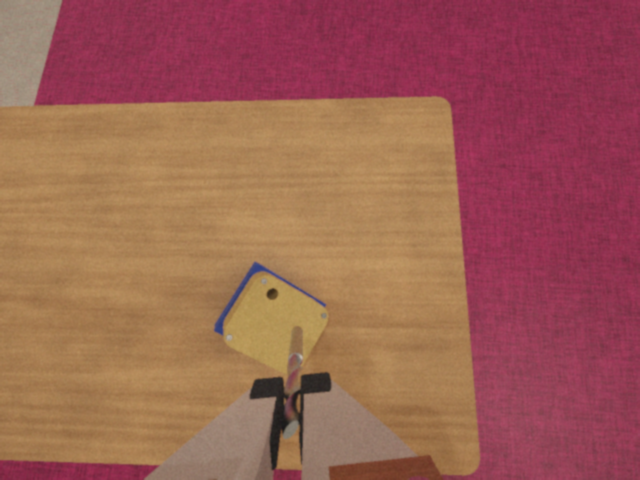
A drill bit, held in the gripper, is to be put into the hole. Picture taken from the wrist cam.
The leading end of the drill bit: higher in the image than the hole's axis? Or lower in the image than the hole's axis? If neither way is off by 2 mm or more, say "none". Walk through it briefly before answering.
Leading end at (297, 331), hole at (272, 294)
Gap along the axis ≈ 54.2 mm
Pushed straight in, it lands at (278, 306)
Its miss has a component of 13.1 px down in the image
Scale that way ≈ 1.41 px/mm
Offset = 13.1 / 1.41 = 9.3 mm
=> lower
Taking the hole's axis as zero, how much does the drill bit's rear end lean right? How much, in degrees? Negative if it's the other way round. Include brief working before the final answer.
Leading end at (297, 331)
50 mm back along its center line: (294, 378)
If it were straight, that would be at (329, 373)
The difference has a component of 33.9 px left
At about 2.58 px/mm, that's 33.9 / 2.58 = 13.1 mm
Its rear end leans asin(13.1 / 50) = 15° that way, so its leading end points right
=> -15
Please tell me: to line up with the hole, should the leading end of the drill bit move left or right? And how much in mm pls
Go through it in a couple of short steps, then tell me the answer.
Leading end at (297, 331), hole at (272, 294)
Gap along the axis ≈ 54.2 mm
Pushed straight in, it lands at (278, 306)
Its miss has a component of 6.2 px right
Scale that way ≈ 1.41 px/mm
Offset = 6.2 / 1.41 = 4.4 mm
=> 4.4 mm left
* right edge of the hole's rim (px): (278, 293)
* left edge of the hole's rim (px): (266, 294)
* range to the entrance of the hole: 21.8 cm
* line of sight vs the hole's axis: 15°
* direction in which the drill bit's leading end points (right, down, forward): [-0.05, -0.05, 1.00]
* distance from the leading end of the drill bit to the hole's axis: 10.3 mm
